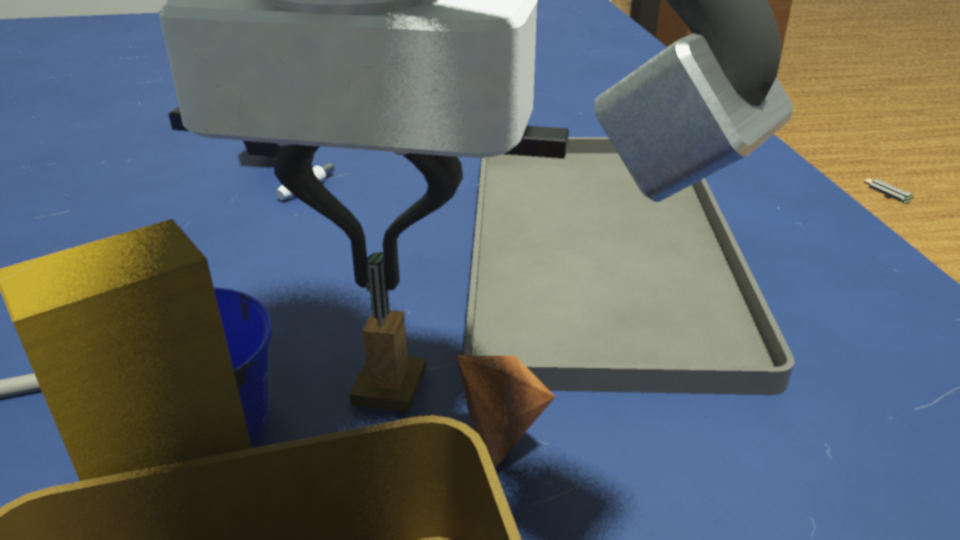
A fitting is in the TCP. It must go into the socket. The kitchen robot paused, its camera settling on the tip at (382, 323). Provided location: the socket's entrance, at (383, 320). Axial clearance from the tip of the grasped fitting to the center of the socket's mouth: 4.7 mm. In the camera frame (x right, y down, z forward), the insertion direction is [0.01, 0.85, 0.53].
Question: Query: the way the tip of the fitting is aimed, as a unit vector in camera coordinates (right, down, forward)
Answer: [0.00, 0.85, 0.52]
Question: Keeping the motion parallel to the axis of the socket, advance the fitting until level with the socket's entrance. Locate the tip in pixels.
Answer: (383, 334)
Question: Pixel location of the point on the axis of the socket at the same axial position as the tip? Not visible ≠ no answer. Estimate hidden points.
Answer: (382, 310)
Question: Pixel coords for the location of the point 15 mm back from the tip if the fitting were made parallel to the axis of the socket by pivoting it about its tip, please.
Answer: (378, 288)
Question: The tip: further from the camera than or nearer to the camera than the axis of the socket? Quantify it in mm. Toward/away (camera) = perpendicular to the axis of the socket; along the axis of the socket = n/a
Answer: nearer, 8.3 mm
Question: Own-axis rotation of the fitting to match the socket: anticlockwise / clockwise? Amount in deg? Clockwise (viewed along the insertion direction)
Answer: Hard to tell from this view: probably between 17 degrees clockwise and 19 degrees anticlockwise. A closer look or another angle would help.
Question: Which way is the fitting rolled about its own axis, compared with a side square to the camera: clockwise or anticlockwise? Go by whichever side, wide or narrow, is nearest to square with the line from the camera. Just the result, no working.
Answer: clockwise
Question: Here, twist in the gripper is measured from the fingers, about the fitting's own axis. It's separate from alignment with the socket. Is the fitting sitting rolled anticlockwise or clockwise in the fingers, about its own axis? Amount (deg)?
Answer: Can't tell exactly from this view: probably between 35 degrees clockwise and 0 degrees. I'd look again from closer, or from another side.
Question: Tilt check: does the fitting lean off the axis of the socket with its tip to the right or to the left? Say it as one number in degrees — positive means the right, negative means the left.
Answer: -1
